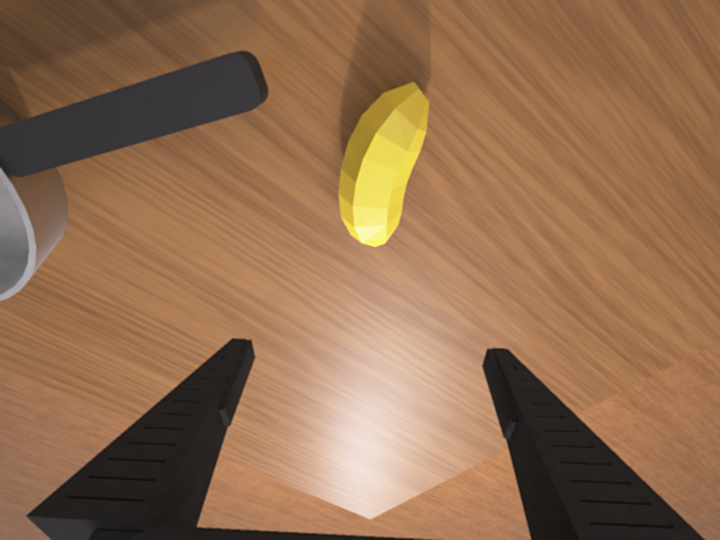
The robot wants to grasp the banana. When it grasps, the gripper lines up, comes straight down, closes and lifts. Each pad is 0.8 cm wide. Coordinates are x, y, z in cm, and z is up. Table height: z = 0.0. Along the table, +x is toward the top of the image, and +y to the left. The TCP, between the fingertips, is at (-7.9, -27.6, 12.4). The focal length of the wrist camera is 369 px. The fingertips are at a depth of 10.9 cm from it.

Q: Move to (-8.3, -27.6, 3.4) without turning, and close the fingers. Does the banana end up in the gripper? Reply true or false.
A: false

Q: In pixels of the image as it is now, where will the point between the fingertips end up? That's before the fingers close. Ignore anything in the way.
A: (371, 225)

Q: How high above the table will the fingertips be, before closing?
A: 3.4 cm
